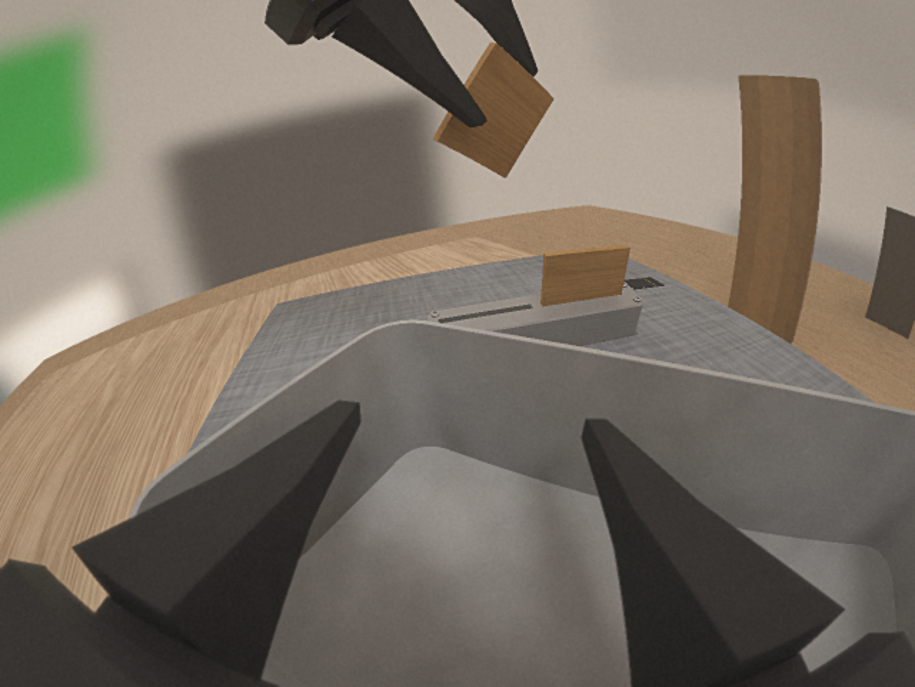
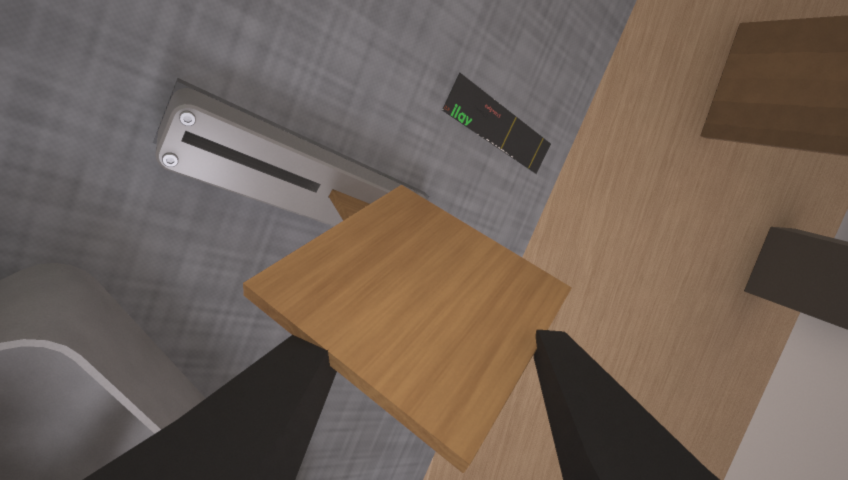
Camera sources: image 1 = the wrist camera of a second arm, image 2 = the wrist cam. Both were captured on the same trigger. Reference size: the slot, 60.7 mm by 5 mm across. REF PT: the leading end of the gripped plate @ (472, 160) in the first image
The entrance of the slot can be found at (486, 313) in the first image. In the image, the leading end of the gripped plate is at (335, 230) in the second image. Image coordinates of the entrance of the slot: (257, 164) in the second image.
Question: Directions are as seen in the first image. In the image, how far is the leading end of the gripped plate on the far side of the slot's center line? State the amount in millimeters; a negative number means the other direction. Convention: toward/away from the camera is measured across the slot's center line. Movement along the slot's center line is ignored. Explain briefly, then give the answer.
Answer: The first image: leading end at (472, 160), slot at (486, 313)
The second image: leading end at (335, 230), slot at (257, 164)
Let g be the gap along the axis, d the offset away from the first image's camera, and s the offset to the right in the first image
s ≈ -3.4 mm
In the first image it looks 85.4 mm out along the axis: 0.81 g + 0.59 d + 0.01 s = 85.4
In the second image it looks 22.2 mm out along the axis: 0.38 g - 0.55 d + 0.74 s = 22.2
Solving: g = 91.9 mm, d = 18.6 mm
Answer: 18.6
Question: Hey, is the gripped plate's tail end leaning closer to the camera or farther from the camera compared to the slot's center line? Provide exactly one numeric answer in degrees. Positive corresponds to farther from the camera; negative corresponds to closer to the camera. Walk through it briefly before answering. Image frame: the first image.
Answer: If it were straight, the gripped plate would be seen about 78° from end-on
It's seen about 90° from end-on
Its tail end leans 90 - 78 = 12° farther from the camera, so its leading end points closer to the camera
Answer: 12
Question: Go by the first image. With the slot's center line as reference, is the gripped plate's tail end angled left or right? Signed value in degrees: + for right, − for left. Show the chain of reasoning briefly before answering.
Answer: Leading end at (472, 160)
50 mm back along its center line: (517, 86)
If it were straight, that would be at (466, 72)
The difference has a component of 50.5 px right
At about 1.9 px/mm, that's 50.5 / 1.9 = 26.6 mm
Its tail end leans asin(26.6 / 50) = 32° that way, so its leading end points left
Answer: 32
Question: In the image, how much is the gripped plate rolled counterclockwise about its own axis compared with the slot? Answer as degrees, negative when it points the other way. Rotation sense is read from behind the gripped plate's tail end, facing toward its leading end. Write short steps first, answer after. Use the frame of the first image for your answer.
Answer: Across its leading end, its midline runs from (434, 140) to (503, 177)
Matched to the slot, that would run from (424, 135) to (516, 184)
So it's rolled about 29° counterclockwise
Answer: 29
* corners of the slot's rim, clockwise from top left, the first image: (437, 319), (530, 304), (533, 308), (439, 323)
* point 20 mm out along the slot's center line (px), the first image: (485, 286)
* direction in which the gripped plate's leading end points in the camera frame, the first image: [-0.48, 0.77, 0.43]
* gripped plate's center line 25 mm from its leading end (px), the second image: (407, 280)
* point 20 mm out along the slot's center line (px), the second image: (264, 183)
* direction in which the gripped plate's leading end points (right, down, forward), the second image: [-0.81, -0.51, 0.29]
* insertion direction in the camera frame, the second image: [-0.43, -0.51, 0.75]
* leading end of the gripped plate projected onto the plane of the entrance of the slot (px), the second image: (277, 126)
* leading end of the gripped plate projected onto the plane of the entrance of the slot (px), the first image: (480, 297)
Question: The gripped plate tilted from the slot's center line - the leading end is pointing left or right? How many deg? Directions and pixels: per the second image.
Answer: 26 degrees left
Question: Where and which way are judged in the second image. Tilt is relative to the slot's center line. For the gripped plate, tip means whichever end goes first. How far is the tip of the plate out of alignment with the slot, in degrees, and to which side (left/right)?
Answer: 26 degrees, left
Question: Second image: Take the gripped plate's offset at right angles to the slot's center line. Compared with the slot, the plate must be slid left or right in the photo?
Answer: Left
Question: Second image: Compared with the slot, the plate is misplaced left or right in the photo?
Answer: Right
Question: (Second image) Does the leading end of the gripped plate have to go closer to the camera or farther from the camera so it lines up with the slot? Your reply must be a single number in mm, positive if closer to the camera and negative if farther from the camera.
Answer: -12.9
